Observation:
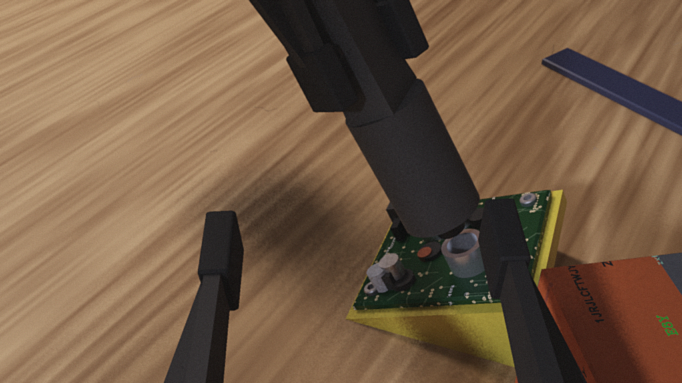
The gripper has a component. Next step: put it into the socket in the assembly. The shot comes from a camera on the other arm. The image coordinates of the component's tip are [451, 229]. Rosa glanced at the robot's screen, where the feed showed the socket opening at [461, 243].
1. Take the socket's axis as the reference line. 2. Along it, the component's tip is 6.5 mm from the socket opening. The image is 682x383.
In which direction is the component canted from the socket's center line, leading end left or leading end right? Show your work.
Leading end at [451, 229]
50 mm back along its center line: [368, 72]
If it were straight, that would be at [376, 71]
The difference has a component of 8.3 px left
At about 4.19 px/mm, that's 8.3 / 4.19 = 2.0 mm
Its tail end leans asin(2.0 / 50) = 2° that way, so its leading end points right
Answer: Right
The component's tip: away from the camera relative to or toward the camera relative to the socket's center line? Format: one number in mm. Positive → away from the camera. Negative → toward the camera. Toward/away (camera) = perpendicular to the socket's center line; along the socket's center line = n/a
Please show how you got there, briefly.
Leading end at [451, 229], socket at [461, 243]
Gap along the axis ≈ 6.5 mm
Pushed straight in, it lands at [459, 247]
Its miss has a component of 3.2 px toward the camera
Scale that way ≈ 2.12 px/mm
Offset = 3.2 / 2.12 = 1.5 mm
Answer: -1.5
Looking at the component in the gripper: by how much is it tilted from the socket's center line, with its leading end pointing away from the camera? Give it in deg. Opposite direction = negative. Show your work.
If it were straight, the component would be seen about 56° from end-on
It's seen about 59° from end-on
Its tail end leans 59 - 56 = 3° away from the camera, so its leading end points toward the camera
Answer: -3
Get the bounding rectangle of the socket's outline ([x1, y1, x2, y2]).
[446, 232, 476, 253]
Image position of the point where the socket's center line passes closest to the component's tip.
[453, 225]
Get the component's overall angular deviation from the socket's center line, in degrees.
4°
